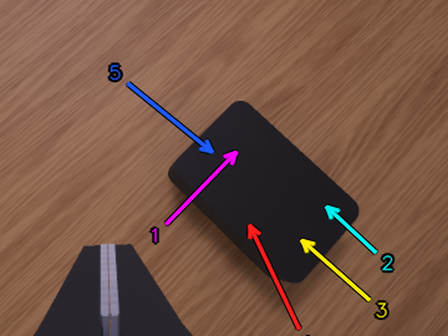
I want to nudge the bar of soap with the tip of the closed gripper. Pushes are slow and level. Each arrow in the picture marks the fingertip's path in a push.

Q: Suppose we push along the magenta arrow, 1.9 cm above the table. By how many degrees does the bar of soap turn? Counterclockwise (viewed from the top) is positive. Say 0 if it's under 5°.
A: -36
